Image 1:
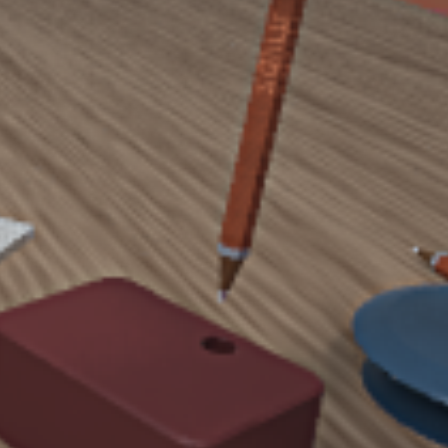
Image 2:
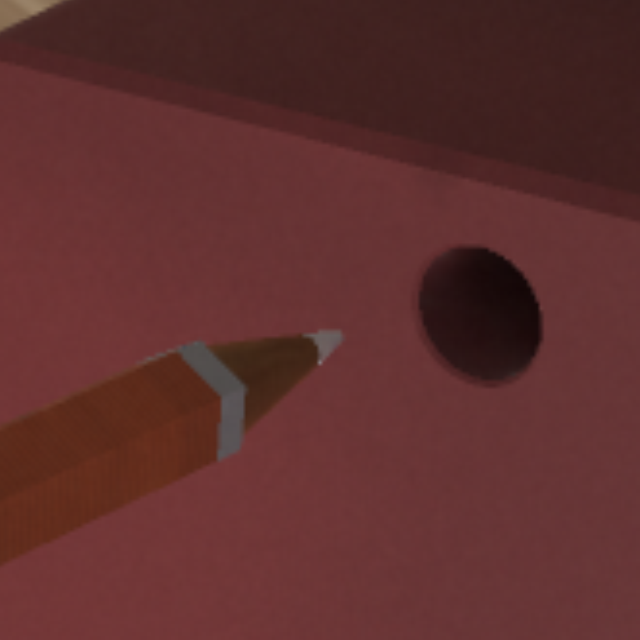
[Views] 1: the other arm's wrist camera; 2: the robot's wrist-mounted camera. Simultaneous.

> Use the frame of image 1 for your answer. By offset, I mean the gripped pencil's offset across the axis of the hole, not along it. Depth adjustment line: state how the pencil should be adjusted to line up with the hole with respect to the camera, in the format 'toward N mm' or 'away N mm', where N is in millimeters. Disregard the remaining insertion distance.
toward 3.2 mm
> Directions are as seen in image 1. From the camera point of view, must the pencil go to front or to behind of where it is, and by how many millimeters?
To front, 3.2 mm
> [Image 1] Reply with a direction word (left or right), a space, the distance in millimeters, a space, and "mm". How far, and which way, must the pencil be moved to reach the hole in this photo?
right 0.8 mm
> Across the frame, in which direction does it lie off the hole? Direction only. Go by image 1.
left
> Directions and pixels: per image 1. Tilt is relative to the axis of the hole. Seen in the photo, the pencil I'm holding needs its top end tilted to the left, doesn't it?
Yes
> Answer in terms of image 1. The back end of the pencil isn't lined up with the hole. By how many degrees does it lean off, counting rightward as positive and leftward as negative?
+4°
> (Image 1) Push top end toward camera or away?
toward
